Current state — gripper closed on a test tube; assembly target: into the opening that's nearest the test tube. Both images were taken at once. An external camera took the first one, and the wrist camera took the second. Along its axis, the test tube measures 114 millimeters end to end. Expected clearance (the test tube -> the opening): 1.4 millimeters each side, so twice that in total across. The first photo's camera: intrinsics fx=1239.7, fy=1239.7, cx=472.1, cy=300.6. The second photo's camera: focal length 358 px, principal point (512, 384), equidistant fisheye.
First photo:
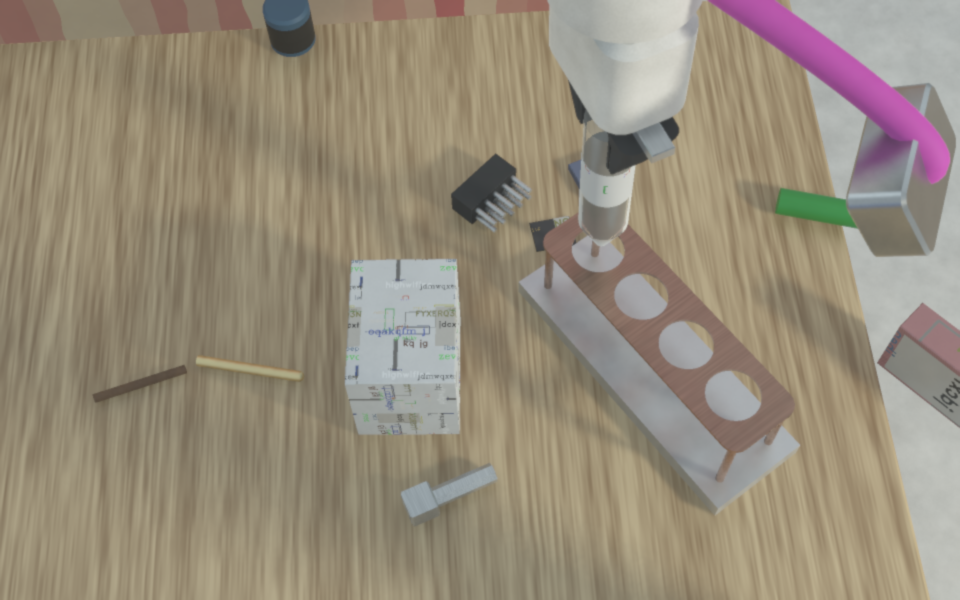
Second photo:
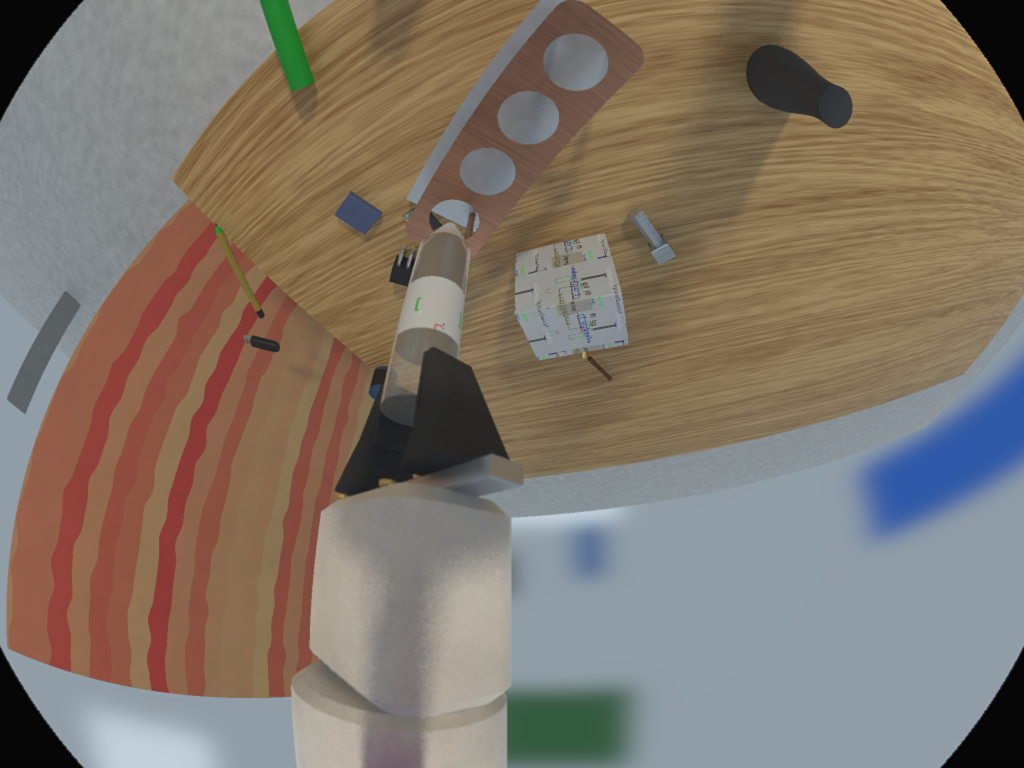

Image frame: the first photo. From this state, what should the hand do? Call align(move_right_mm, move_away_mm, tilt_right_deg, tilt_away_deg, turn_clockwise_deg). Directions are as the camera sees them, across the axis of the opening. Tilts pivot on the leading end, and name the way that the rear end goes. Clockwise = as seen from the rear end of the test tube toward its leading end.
align(-1.0, -0.7, 1, 1, 0)
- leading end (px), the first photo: (601, 241)
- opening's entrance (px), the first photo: (598, 249)
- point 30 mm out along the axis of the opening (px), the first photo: (602, 220)
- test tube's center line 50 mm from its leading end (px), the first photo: (605, 192)
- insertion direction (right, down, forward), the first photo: [0.02, 0.47, 0.88]
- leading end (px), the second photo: (450, 227)
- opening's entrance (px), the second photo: (453, 221)
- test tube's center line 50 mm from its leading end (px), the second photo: (437, 287)
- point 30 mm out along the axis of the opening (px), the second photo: (445, 251)
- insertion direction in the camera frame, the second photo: [0.02, -0.85, 0.53]
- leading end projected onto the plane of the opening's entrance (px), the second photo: (452, 220)
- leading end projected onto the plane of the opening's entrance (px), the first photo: (600, 248)

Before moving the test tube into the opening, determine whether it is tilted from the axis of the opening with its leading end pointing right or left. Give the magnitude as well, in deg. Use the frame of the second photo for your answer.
left, 1.4 degrees
